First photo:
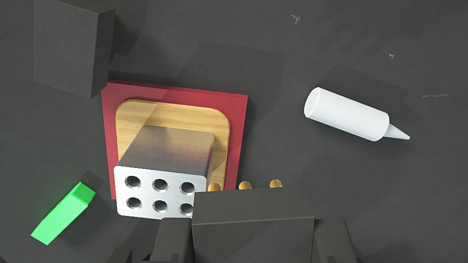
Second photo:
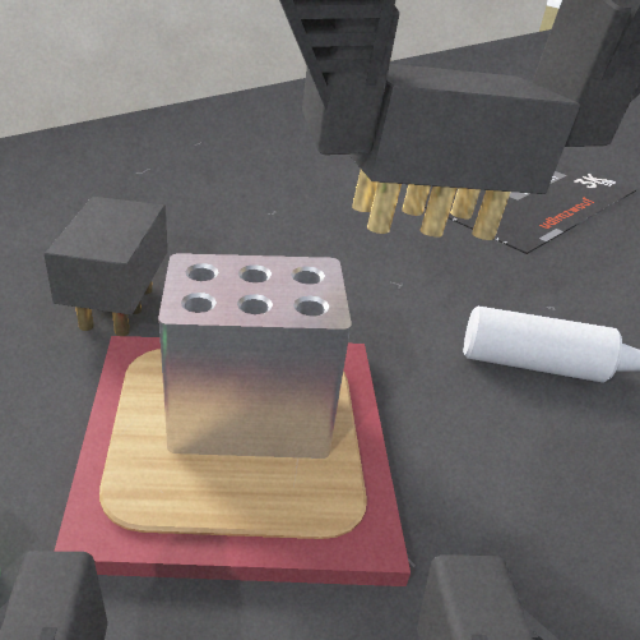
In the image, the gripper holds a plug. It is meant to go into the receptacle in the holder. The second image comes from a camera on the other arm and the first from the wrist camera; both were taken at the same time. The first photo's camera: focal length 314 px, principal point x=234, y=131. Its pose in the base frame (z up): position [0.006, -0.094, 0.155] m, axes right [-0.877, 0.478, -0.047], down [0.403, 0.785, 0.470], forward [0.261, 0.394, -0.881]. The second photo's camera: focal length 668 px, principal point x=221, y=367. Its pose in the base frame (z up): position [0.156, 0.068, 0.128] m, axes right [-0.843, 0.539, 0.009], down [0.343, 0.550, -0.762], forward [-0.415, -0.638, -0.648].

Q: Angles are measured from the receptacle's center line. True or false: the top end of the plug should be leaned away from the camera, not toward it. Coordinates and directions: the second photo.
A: False

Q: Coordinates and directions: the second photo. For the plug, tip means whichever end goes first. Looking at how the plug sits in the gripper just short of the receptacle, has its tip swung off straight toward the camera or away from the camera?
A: Its tip has swung 8° toward the camera.

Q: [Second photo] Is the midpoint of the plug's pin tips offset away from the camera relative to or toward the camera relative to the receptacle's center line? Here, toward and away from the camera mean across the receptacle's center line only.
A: away

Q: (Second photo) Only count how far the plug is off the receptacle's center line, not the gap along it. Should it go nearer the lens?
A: Yes

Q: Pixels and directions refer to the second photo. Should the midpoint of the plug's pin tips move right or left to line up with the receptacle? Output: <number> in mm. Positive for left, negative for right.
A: 34.2

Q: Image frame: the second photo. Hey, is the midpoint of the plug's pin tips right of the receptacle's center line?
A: yes

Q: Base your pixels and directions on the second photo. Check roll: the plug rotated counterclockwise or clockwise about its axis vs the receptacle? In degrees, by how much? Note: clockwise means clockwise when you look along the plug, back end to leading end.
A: counterclockwise, 8°

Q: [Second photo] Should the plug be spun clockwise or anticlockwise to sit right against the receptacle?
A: clockwise

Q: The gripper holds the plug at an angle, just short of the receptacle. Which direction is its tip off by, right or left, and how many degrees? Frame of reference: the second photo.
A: Left, 4 degrees

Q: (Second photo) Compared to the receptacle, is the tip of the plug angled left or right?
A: Left.
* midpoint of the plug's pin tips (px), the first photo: x=245, y=199
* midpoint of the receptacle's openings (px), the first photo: x=160, y=196
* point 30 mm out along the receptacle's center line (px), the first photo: x=139, y=250
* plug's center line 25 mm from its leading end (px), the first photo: x=252, y=243
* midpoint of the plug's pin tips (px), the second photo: x=421, y=221
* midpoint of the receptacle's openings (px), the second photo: x=254, y=288
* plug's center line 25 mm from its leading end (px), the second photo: x=455, y=104
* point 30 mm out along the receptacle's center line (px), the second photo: x=261, y=156
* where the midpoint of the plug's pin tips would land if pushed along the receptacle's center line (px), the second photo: x=412, y=262
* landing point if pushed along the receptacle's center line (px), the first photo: x=245, y=183

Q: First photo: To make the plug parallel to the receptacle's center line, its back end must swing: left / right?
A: left

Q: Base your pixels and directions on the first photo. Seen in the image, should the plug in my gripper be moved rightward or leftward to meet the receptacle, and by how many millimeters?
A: Leftward, 35.2 mm

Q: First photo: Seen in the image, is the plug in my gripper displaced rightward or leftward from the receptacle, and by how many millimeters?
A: Rightward, 35.2 mm
